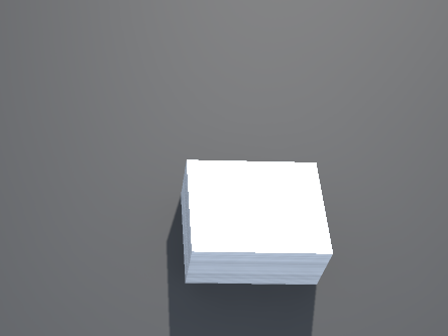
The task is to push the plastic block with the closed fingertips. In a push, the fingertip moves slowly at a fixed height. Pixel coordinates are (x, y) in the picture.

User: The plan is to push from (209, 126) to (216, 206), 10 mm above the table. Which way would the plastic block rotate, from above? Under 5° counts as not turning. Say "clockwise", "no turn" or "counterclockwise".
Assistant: counterclockwise
